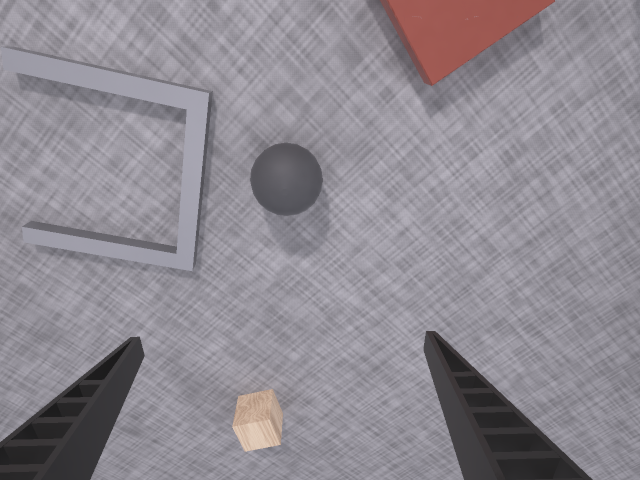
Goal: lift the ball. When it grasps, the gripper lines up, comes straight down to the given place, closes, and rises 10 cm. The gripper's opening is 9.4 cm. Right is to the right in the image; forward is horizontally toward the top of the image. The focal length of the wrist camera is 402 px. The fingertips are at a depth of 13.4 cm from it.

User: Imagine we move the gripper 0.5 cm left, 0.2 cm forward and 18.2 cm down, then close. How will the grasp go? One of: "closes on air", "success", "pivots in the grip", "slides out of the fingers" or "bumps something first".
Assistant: success
